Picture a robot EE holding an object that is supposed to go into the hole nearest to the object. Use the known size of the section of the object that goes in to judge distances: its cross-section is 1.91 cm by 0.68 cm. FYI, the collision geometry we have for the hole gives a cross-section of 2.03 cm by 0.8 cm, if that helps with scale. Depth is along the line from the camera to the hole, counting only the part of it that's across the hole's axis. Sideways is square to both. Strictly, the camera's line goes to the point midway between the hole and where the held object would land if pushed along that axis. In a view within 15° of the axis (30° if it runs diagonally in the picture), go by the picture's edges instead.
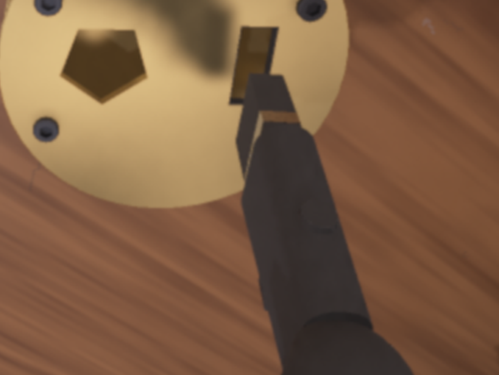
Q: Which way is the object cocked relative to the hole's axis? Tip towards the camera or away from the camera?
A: towards
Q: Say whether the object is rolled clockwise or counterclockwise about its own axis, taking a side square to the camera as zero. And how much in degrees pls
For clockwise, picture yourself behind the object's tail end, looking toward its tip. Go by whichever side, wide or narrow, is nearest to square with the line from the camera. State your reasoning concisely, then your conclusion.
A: Across its tip, its midline runs from [242, 106] to [272, 108]
Square to the camera, that would run from [242, 110] to [272, 104]
So it's rolled about 21° clockwise
Final answer: 21 deg clockwise
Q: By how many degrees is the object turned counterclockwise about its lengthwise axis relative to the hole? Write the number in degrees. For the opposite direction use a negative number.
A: 1
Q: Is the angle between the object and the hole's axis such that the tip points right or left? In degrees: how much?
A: 10 deg right
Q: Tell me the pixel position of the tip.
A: [257, 107]
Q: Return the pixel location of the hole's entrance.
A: [253, 67]
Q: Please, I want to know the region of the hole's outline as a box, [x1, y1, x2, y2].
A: [230, 27, 277, 104]
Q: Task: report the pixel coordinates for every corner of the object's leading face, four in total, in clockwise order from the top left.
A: [249, 72], [281, 74], [265, 139], [235, 137]
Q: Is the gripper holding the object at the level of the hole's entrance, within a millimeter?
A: no
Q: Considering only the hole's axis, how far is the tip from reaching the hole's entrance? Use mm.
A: 15.9 mm
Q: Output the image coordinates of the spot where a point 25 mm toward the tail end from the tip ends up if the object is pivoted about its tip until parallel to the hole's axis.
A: [300, 180]
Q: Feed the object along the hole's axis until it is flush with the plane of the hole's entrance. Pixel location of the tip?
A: [237, 73]
